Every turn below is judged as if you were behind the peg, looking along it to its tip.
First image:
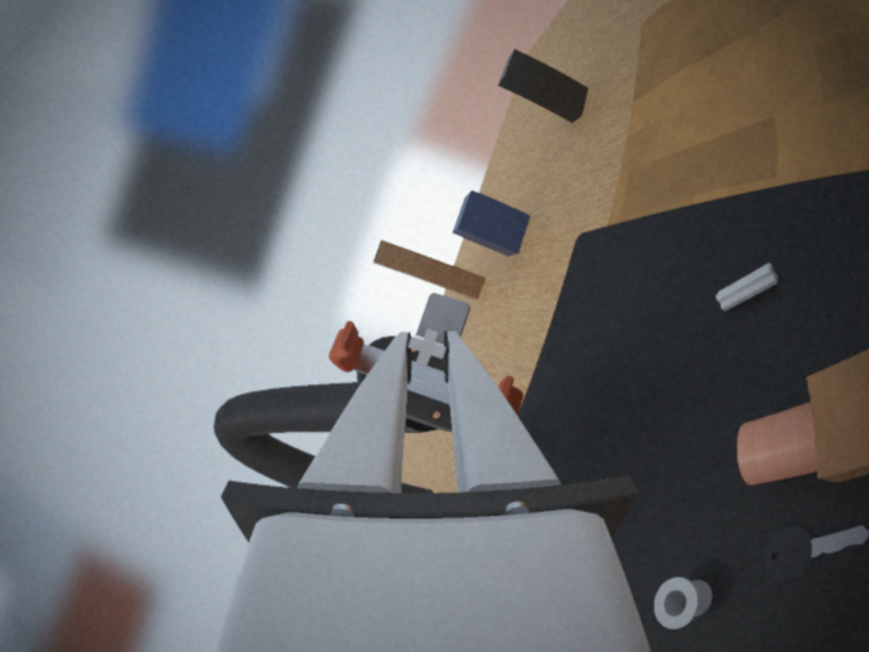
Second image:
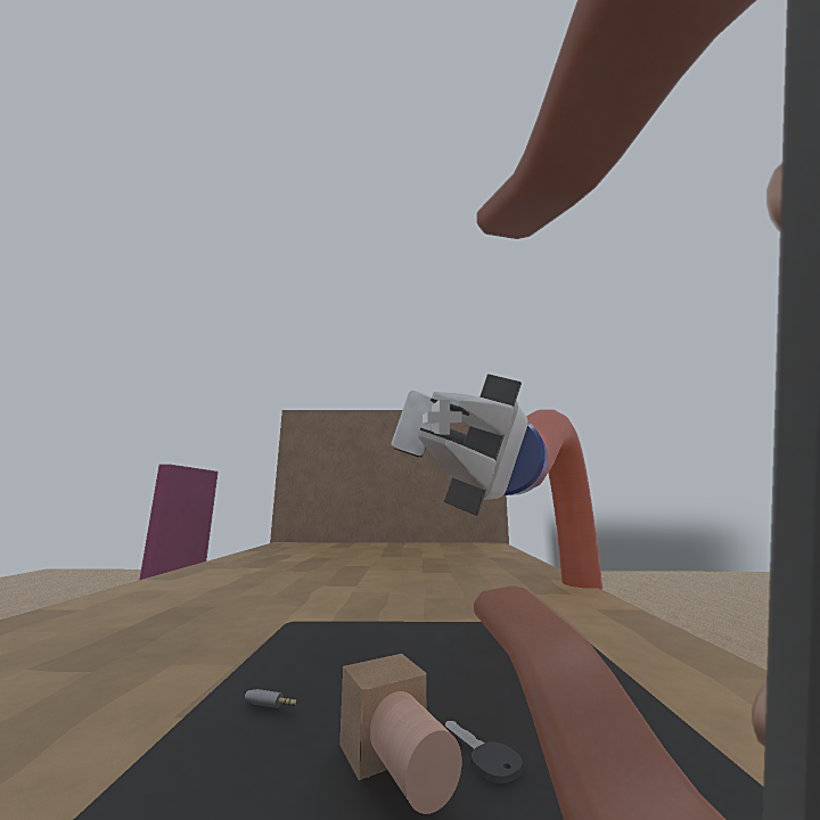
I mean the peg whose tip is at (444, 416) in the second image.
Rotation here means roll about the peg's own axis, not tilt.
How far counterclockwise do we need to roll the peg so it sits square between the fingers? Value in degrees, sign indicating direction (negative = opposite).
19
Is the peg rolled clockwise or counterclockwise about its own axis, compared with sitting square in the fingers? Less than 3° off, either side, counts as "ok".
clockwise
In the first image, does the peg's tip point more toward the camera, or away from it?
away
